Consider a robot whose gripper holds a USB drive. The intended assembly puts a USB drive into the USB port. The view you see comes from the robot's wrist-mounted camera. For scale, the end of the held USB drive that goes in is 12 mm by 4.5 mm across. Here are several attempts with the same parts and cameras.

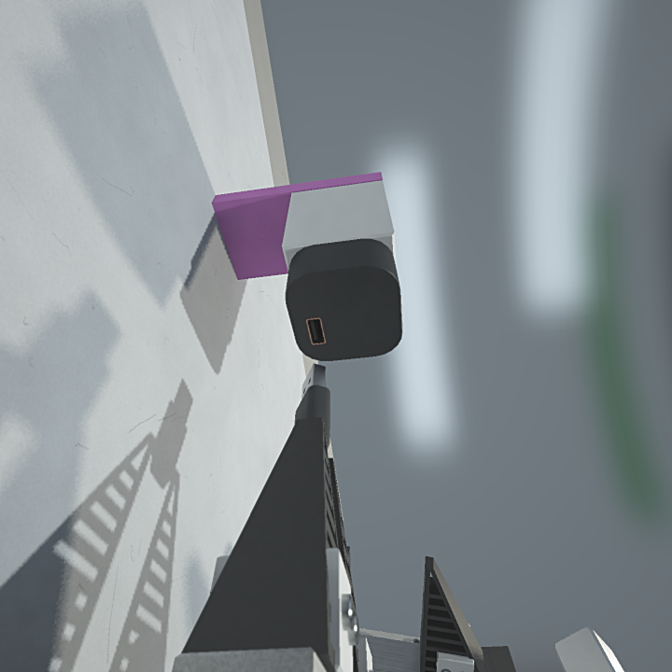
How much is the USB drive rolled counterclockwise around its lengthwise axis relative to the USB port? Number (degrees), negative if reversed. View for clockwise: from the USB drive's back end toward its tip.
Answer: -30
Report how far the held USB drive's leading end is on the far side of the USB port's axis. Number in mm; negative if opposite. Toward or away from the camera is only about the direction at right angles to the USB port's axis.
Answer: 0.0
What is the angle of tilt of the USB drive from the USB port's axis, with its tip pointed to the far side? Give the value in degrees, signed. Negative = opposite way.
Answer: 0
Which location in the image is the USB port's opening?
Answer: [316, 331]
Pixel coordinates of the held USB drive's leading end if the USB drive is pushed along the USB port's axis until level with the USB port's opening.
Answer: [315, 331]
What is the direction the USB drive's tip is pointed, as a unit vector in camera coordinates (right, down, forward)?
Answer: [0.00, -0.65, 0.76]
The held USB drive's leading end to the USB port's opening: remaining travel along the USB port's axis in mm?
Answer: 24.3 mm

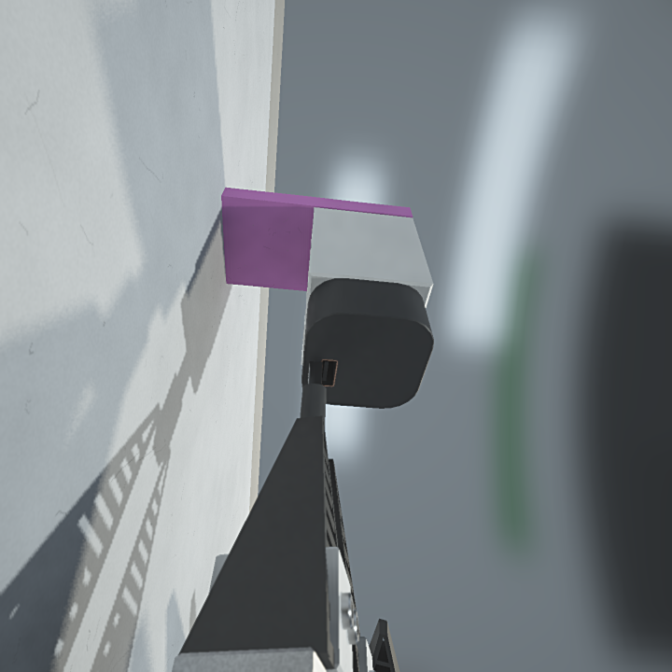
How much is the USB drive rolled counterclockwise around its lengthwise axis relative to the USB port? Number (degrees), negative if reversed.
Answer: 0
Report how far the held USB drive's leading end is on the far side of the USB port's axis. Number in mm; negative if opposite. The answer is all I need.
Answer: -0.4
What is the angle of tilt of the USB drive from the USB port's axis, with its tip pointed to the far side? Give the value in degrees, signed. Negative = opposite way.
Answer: -2
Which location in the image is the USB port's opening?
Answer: [327, 373]
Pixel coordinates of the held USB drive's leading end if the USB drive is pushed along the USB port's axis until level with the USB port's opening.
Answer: [314, 372]
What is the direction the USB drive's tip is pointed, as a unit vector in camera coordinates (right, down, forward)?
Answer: [0.01, -0.68, 0.73]
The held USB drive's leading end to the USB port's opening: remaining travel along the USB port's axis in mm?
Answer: 0.4 mm

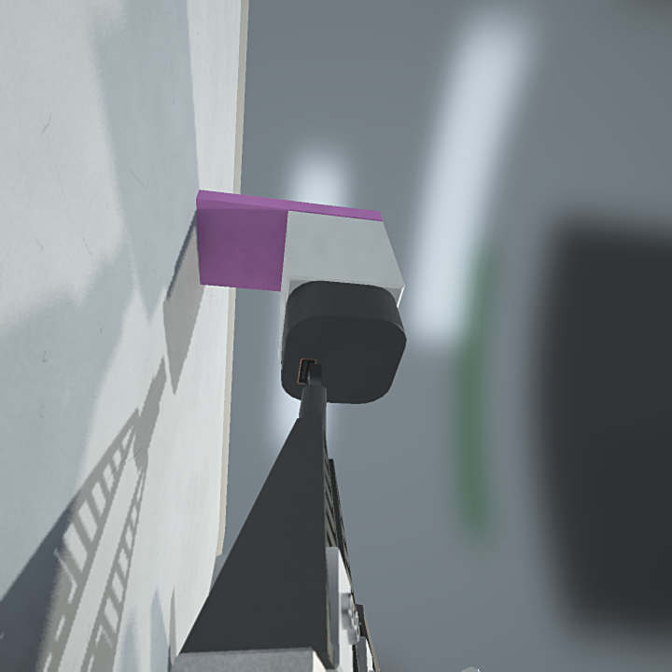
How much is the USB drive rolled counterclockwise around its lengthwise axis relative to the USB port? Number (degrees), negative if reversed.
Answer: -1
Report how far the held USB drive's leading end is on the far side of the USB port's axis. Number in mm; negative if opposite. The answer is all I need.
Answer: -4.1
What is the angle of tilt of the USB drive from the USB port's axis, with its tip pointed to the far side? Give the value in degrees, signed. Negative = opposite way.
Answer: 1
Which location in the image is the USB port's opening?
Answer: [306, 371]
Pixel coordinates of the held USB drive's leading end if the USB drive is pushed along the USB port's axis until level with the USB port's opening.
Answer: [313, 363]
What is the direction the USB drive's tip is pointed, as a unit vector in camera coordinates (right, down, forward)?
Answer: [0.00, -0.65, 0.76]
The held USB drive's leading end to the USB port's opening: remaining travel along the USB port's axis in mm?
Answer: 5.9 mm

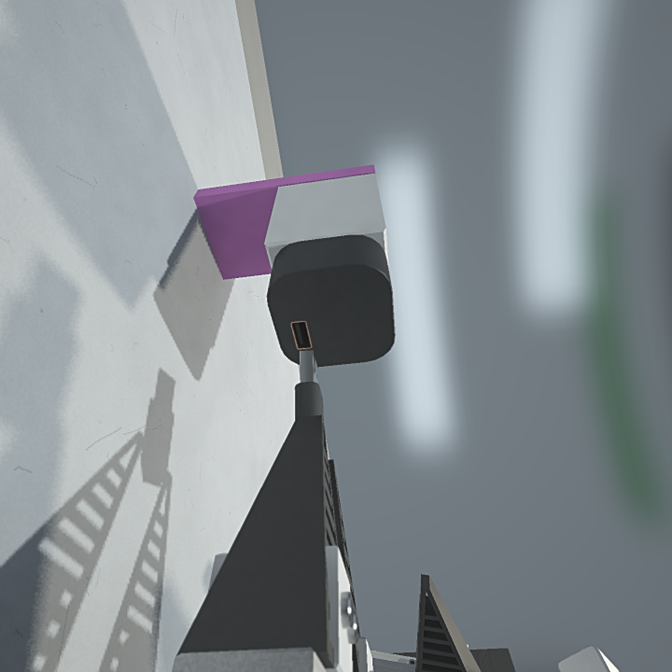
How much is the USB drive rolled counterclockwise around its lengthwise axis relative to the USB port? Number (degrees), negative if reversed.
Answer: -4
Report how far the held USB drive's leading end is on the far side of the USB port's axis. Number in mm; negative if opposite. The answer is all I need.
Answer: -3.4
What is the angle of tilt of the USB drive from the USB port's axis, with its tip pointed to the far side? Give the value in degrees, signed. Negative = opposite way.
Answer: -21
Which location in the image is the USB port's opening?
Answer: [301, 335]
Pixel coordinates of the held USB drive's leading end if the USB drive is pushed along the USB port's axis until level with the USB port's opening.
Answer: [310, 328]
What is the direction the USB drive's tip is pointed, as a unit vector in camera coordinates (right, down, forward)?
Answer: [-0.05, -0.88, 0.48]
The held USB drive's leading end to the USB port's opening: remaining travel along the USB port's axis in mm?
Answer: 15.2 mm

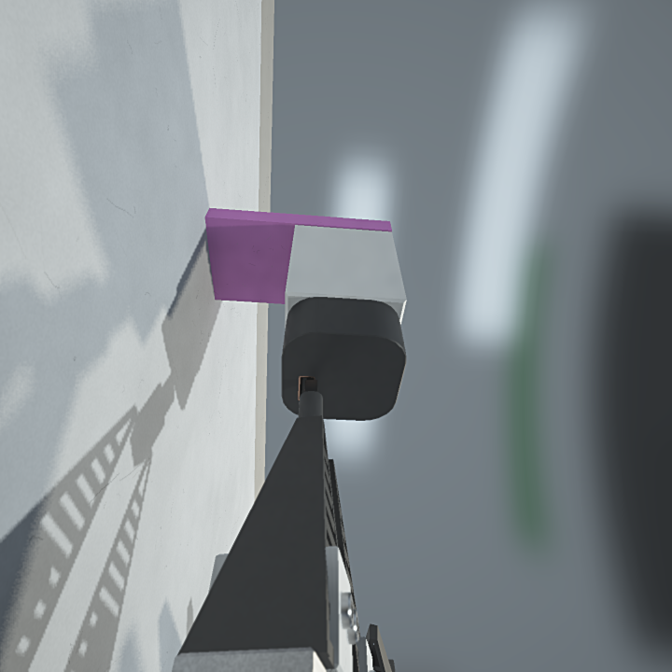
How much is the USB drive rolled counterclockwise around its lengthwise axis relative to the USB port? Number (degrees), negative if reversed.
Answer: 3
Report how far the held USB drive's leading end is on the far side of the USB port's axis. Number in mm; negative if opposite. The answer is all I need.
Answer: 0.5
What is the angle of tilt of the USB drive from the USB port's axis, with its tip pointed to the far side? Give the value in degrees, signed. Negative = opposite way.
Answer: 16
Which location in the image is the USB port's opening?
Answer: [306, 388]
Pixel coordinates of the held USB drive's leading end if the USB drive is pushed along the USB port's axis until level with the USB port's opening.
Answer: [312, 390]
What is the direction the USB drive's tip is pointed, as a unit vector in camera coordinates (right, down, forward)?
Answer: [-0.04, -0.41, 0.91]
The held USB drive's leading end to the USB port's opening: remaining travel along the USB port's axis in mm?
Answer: 1.8 mm

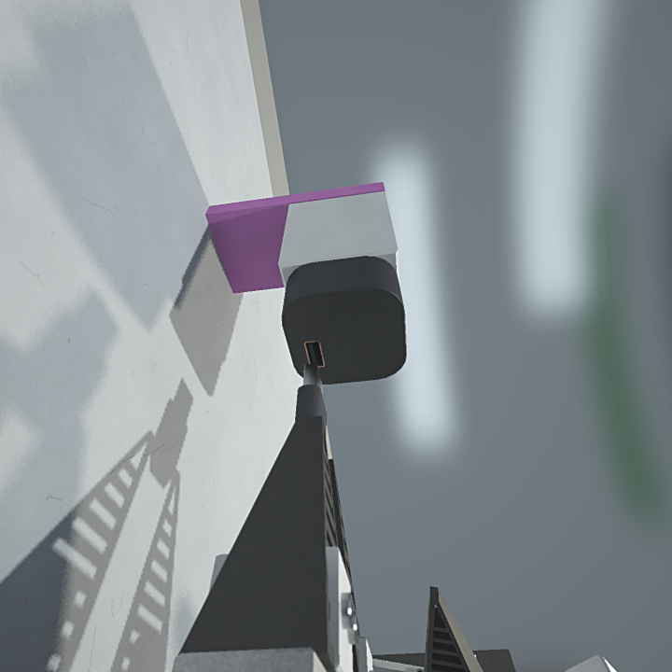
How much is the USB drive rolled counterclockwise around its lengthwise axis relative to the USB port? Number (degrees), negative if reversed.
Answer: 0
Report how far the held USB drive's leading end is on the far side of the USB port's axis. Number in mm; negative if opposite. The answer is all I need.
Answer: 0.0
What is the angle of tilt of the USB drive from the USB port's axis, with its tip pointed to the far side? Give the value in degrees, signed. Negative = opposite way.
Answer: 0
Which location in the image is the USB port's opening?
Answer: [314, 354]
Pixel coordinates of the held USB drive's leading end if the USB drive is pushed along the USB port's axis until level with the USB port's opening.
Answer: [314, 354]
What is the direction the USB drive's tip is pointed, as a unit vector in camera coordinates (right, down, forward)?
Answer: [0.00, -0.65, 0.76]
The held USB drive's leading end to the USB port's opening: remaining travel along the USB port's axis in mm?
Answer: 10.8 mm

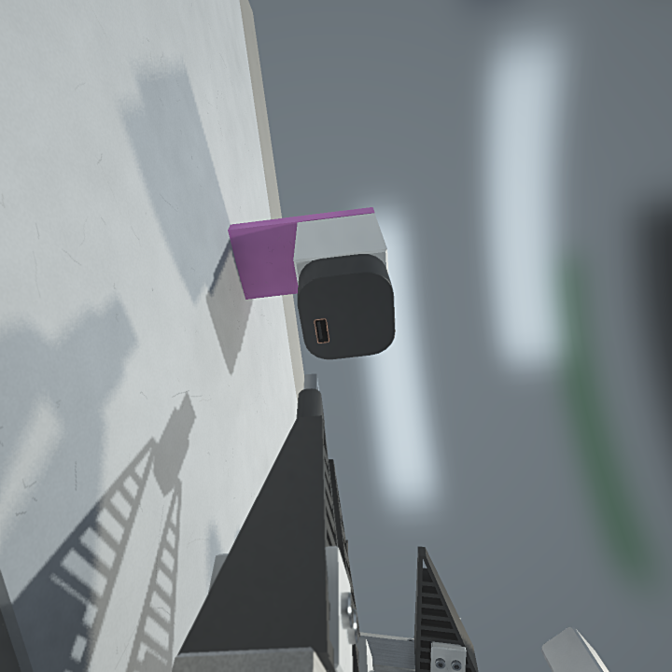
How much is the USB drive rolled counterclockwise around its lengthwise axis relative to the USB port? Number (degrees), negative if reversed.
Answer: -2
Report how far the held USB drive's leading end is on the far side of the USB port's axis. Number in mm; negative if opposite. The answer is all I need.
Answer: -7.2
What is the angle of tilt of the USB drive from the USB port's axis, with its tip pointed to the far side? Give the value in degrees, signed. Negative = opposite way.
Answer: 4
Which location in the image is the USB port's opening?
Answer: [321, 331]
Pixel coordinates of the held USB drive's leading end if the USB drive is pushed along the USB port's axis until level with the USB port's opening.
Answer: [313, 317]
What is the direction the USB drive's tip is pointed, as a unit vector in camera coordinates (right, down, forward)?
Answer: [-0.03, -0.49, 0.87]
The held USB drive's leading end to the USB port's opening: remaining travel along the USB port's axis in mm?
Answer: 48.5 mm

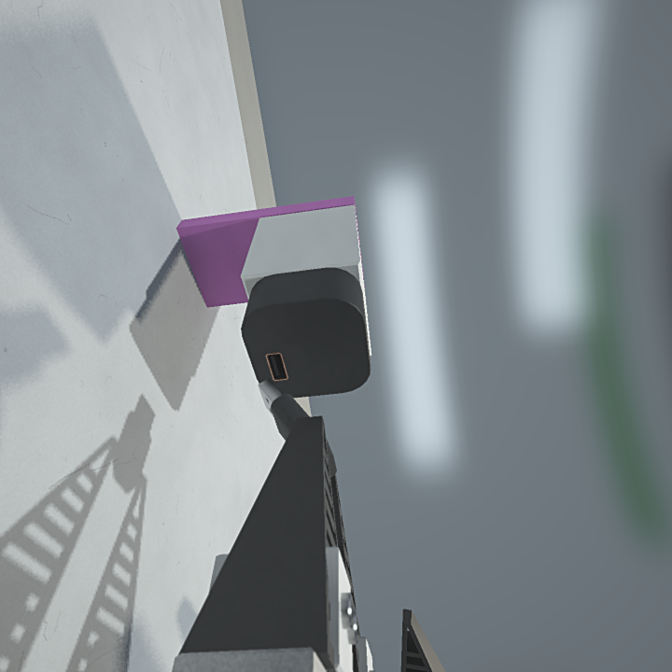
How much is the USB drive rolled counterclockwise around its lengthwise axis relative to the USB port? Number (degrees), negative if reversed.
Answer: 0
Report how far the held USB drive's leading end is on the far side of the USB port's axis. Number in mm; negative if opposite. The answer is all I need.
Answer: 1.3
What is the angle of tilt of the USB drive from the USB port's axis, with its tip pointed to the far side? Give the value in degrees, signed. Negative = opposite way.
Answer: 11
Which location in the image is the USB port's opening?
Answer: [277, 367]
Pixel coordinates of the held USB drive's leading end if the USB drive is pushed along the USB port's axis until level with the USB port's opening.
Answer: [271, 368]
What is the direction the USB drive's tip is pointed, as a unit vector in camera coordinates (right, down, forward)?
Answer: [-0.57, -0.47, 0.67]
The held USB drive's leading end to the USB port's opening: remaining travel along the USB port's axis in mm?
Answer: 12.2 mm
